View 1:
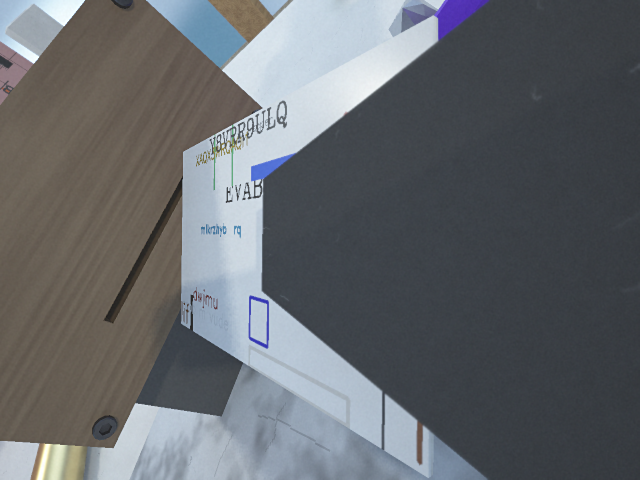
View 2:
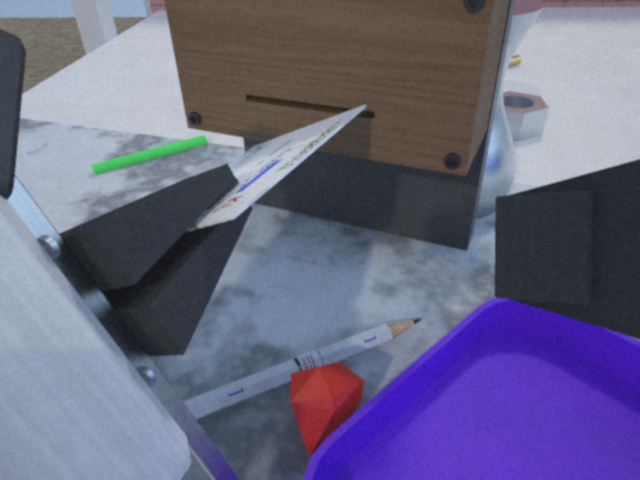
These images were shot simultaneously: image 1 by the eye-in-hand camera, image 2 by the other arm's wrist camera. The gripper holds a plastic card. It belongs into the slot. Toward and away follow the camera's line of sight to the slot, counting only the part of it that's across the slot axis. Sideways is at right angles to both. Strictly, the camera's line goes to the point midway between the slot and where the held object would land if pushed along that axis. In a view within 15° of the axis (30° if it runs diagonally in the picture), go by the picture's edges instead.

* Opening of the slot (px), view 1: (155, 236)
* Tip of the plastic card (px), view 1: (183, 237)
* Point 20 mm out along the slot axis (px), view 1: (178, 237)
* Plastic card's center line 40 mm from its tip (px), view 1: (244, 239)
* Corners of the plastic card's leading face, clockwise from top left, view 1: (182, 156), (185, 156), (183, 318), (180, 318)
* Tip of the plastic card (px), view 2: (306, 127)
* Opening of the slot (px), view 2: (306, 106)
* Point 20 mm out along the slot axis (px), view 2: (283, 125)
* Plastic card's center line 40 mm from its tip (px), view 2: (252, 168)
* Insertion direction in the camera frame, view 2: [0.42, -0.54, 0.73]
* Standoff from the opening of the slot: 6.5 mm
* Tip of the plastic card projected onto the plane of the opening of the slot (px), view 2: (313, 121)
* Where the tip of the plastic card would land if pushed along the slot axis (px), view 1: (175, 237)

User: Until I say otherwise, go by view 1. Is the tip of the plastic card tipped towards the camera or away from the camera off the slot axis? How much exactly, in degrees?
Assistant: Away, 3°

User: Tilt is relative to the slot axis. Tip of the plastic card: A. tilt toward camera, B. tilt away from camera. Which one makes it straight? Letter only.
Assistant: A

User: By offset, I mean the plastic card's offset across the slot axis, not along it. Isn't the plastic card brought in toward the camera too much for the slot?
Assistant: No

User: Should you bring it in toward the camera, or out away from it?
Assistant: In toward the camera

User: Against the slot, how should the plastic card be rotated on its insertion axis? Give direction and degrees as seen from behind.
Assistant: Clockwise 26°

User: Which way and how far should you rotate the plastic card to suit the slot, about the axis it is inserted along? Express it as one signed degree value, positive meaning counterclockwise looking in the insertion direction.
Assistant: -26°
